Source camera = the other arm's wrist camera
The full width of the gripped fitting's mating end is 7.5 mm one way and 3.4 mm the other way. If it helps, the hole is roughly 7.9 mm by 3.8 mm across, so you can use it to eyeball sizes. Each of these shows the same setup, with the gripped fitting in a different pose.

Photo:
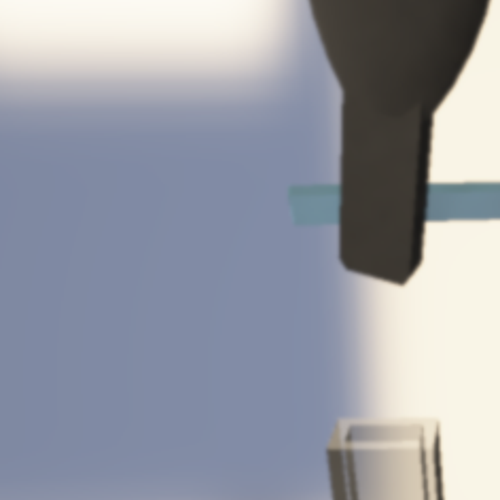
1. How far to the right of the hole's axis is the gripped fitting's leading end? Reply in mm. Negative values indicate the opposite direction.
1.1
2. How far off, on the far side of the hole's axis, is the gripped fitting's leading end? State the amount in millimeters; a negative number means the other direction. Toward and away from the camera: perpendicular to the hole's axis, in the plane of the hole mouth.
1.3
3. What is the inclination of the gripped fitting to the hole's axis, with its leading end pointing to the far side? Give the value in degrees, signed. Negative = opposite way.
13
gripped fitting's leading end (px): (380, 271)

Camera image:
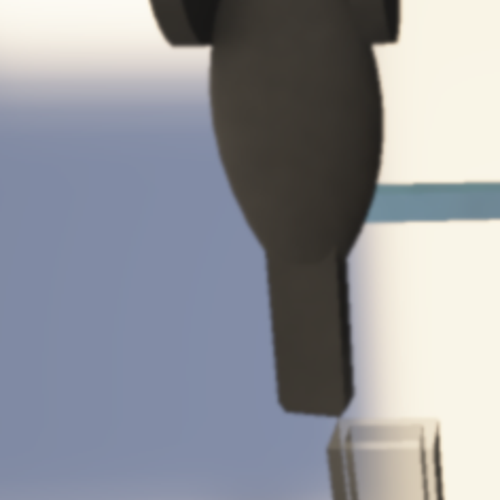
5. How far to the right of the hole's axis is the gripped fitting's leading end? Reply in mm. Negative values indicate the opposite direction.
-6.8
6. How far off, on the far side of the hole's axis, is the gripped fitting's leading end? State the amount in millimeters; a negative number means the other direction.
6.7
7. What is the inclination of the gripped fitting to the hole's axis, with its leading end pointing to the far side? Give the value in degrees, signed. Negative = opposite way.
0
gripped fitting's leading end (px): (317, 409)
